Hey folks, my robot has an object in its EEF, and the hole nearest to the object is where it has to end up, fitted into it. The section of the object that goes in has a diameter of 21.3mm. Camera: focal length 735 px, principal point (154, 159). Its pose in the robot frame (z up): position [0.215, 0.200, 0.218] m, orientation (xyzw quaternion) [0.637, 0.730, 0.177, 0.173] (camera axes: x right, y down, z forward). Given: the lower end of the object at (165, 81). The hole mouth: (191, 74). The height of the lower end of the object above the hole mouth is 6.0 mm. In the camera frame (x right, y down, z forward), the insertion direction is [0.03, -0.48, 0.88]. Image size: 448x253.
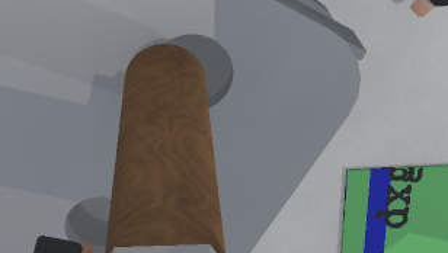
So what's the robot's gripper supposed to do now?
Move the object 7.0 mm to the right. Then push it straight in.
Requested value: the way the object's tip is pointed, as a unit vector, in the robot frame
[-0.03, -0.02, -1.00]
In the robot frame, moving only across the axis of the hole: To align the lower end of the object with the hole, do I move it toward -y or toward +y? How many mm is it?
7.0 mm +y
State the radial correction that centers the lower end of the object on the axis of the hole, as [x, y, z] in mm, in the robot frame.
[-0.7, 7.0, 0.0]
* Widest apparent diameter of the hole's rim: 83 px
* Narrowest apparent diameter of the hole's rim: 77 px
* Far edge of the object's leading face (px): (165, 117)
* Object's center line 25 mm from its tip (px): (165, 126)
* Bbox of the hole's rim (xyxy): [149, 34, 232, 111]
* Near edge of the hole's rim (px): (191, 34)
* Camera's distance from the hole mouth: 20.0 cm
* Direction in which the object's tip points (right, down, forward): [0.01, -0.51, 0.86]
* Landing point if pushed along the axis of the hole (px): (165, 73)
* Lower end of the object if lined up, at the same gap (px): (191, 82)
